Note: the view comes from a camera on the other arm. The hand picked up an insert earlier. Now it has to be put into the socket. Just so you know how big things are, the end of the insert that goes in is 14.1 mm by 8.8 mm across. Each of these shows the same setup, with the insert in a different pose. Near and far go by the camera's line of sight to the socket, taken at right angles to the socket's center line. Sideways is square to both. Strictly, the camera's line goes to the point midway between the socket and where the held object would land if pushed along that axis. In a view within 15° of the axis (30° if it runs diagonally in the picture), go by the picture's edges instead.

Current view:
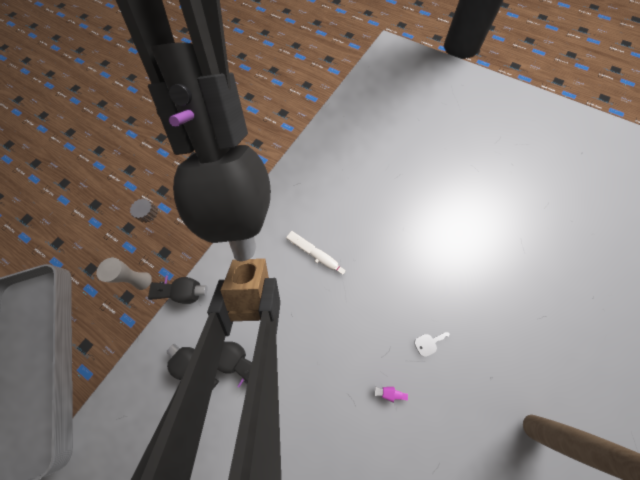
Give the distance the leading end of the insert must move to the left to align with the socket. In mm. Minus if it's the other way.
2.8
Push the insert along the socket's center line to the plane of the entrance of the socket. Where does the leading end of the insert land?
(252, 282)

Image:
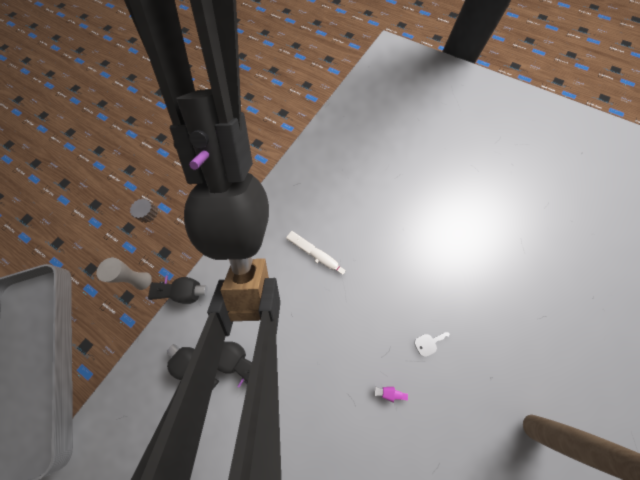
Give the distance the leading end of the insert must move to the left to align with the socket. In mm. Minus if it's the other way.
0.0
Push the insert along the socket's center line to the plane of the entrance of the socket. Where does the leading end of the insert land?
(244, 272)

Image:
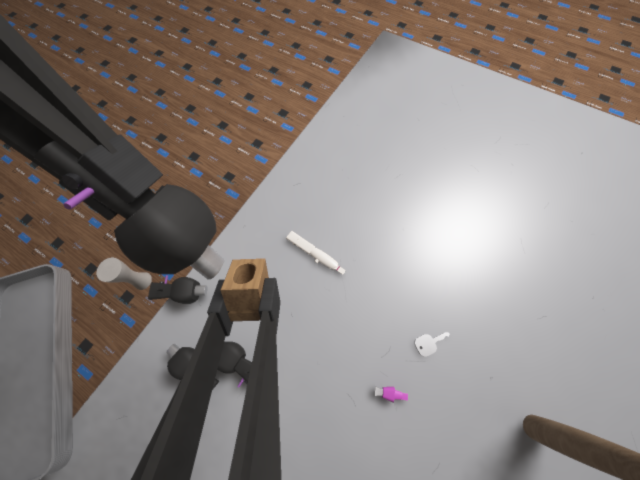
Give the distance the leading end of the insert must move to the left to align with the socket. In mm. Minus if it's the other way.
-12.3
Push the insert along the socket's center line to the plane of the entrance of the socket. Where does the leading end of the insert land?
(217, 273)

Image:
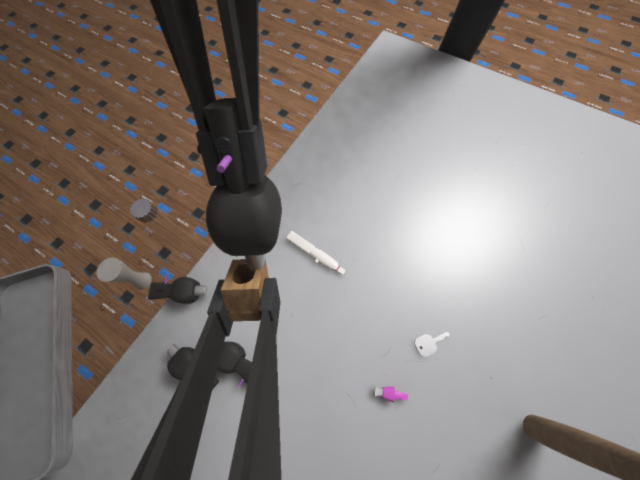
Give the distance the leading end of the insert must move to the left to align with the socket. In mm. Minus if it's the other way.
7.2
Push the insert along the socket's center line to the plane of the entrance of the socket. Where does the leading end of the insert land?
(256, 262)

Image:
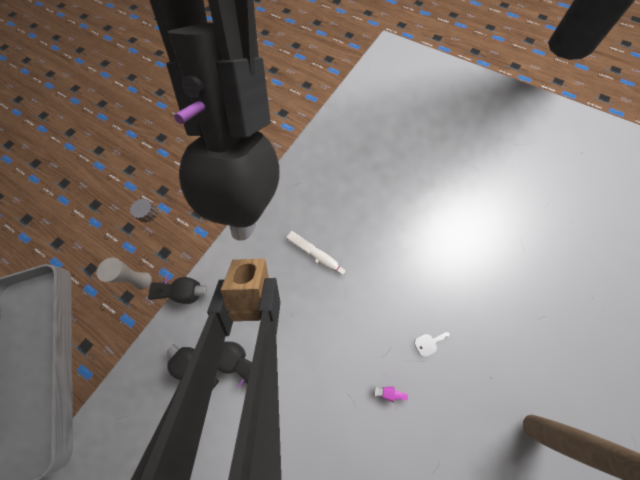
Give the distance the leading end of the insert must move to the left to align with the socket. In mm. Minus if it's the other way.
4.3
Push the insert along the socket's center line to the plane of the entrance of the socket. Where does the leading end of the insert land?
(252, 268)

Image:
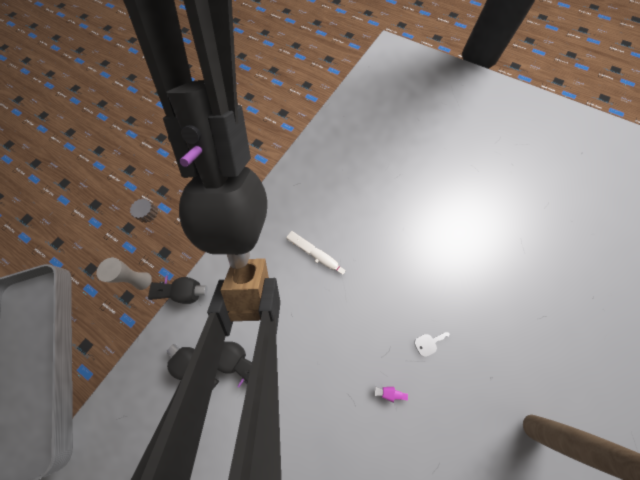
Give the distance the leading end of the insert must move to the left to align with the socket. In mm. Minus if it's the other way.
-0.3
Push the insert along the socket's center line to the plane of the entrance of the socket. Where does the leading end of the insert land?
(243, 270)

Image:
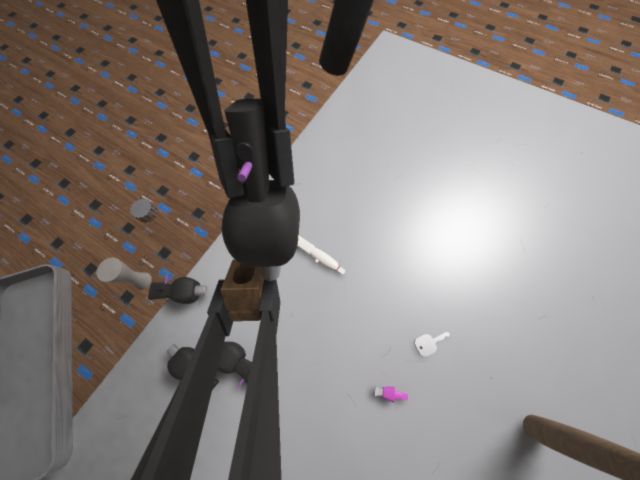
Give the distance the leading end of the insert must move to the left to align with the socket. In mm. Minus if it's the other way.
13.3
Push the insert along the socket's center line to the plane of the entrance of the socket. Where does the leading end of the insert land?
(272, 272)

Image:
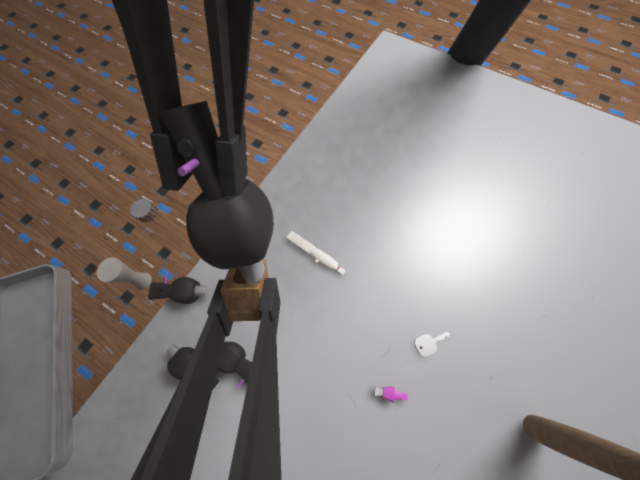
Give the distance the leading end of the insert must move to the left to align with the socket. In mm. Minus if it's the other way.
4.9
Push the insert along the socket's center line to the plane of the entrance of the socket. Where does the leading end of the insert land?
(255, 278)
